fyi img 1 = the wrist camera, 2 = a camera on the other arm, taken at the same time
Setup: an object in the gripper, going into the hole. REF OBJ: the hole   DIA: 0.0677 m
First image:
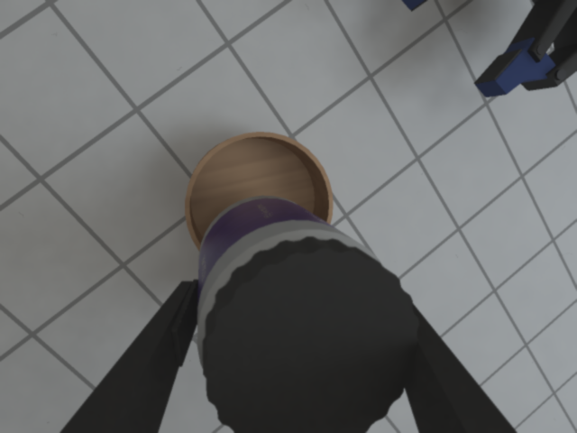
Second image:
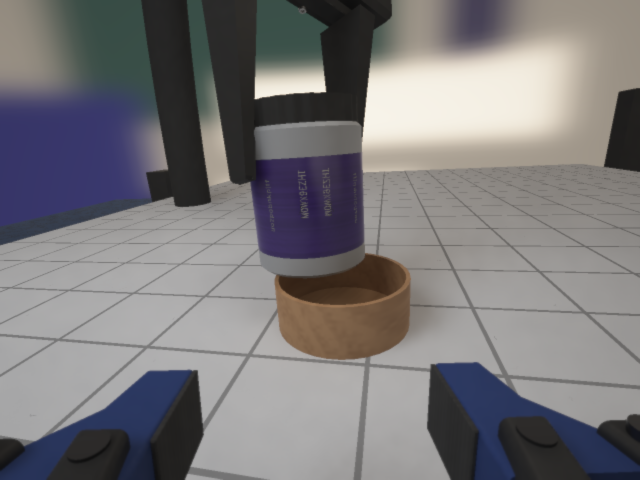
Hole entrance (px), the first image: (262, 208)
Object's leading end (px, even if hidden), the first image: (263, 257)
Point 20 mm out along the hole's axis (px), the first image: (270, 215)
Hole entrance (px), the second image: (341, 274)
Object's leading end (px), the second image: (312, 259)
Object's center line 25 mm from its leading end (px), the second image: (309, 217)
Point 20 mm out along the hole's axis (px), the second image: (339, 238)
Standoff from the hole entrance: 3 mm
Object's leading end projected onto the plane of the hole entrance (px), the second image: (313, 263)
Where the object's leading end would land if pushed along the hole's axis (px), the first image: (262, 255)
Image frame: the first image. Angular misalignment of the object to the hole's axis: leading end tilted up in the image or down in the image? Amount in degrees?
1.0° up
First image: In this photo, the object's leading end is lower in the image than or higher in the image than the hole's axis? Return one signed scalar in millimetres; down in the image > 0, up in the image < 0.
23
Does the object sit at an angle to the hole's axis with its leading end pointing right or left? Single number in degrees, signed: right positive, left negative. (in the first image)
0.4
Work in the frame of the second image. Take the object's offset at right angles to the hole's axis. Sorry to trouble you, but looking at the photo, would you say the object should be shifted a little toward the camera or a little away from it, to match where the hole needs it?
toward
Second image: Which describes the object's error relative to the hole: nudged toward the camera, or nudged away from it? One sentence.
It's nudged away from the camera.
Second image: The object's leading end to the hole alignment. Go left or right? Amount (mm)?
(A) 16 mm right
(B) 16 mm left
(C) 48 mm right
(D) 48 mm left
A
